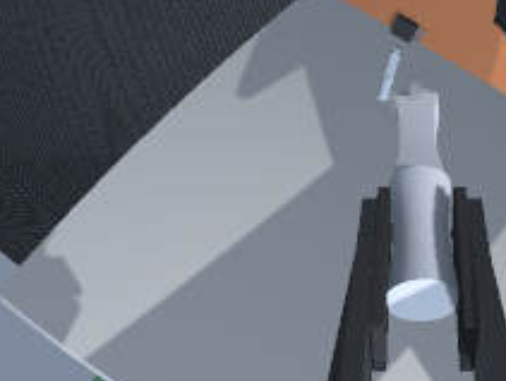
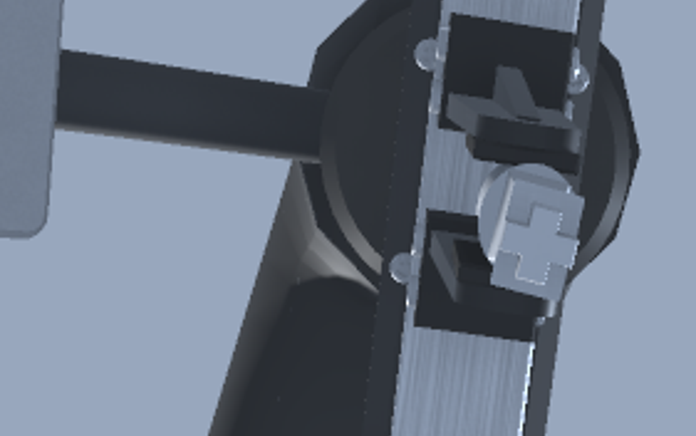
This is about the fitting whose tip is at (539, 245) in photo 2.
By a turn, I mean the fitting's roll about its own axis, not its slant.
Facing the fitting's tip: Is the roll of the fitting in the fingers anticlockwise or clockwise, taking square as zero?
clockwise
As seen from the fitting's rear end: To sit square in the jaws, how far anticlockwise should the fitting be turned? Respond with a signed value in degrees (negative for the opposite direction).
-6.3
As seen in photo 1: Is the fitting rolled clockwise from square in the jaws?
no
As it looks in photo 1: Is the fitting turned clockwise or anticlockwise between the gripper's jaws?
anticlockwise
